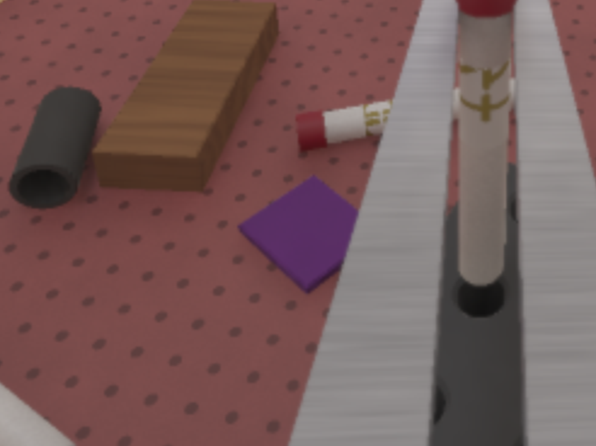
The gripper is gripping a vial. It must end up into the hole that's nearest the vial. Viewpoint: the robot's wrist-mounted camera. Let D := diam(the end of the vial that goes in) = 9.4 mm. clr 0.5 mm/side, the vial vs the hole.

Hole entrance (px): [481, 293]
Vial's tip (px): [481, 268]
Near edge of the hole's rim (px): [480, 314]
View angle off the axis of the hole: 39°
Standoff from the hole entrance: 5.5 mm
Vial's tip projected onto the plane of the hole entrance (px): [480, 286]
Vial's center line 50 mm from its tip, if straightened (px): [485, 80]

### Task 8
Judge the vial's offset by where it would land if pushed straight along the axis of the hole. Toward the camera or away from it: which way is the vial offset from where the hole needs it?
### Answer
Away

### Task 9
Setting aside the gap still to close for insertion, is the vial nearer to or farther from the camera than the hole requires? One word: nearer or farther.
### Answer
farther

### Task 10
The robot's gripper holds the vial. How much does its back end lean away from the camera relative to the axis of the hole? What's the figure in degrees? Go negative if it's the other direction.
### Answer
0
